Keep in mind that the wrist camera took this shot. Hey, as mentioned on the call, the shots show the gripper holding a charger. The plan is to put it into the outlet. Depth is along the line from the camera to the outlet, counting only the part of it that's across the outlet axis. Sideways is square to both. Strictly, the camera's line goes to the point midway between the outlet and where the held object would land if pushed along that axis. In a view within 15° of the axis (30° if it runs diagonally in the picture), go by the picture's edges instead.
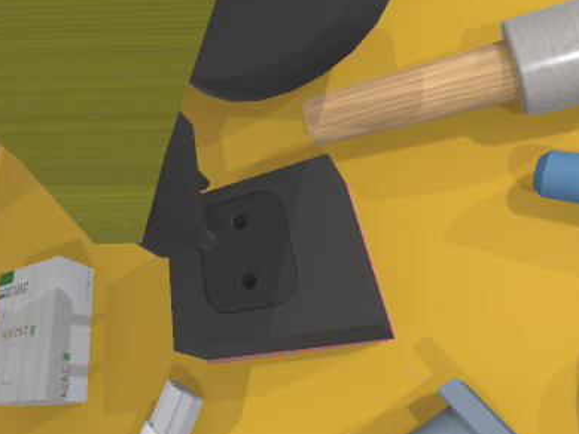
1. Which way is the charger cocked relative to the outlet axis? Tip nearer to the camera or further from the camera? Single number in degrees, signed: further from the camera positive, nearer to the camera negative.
2
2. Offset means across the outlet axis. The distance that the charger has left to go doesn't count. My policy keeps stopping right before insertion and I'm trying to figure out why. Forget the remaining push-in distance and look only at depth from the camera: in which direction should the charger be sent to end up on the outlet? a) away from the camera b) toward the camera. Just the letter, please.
b
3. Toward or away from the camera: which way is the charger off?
Away from the camera
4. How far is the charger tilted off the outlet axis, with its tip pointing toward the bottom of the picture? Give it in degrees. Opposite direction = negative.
1
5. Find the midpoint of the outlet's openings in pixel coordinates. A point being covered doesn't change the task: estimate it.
(243, 249)
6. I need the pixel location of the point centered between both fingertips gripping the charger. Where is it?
(119, 149)
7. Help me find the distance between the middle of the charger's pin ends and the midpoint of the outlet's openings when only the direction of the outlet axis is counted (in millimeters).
14.7
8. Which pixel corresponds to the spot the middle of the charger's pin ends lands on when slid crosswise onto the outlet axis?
(222, 234)
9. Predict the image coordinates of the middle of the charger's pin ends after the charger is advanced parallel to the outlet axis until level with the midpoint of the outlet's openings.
(228, 229)
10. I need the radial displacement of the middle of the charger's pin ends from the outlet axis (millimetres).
8.7
